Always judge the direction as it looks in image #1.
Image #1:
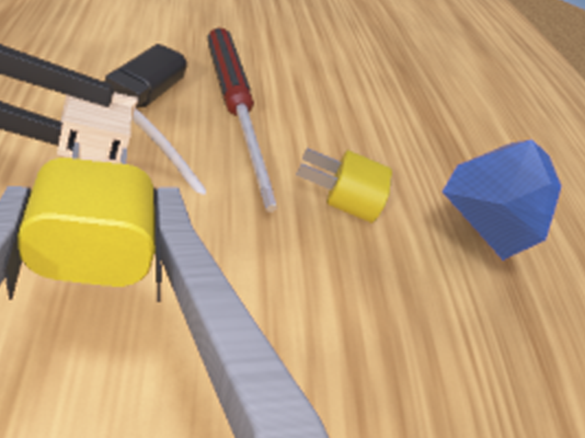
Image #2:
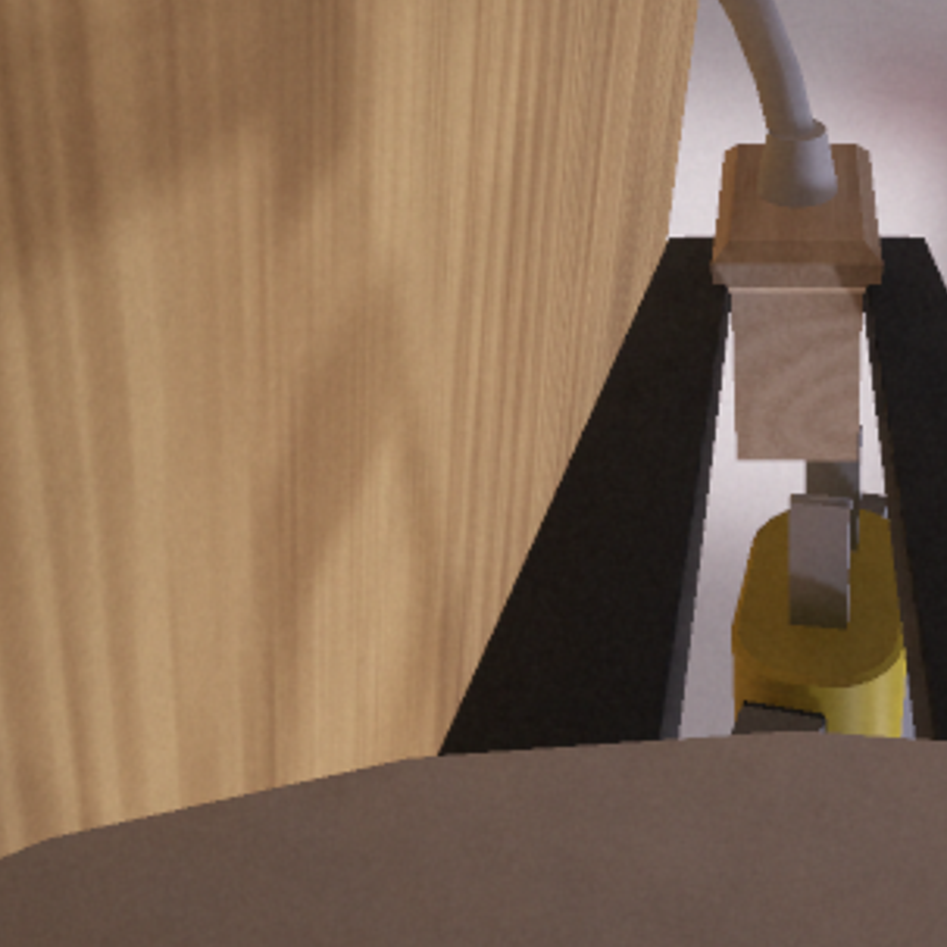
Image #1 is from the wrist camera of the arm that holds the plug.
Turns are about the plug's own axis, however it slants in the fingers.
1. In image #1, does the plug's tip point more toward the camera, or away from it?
Away

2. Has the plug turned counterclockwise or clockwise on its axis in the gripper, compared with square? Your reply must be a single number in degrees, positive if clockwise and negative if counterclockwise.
6.5
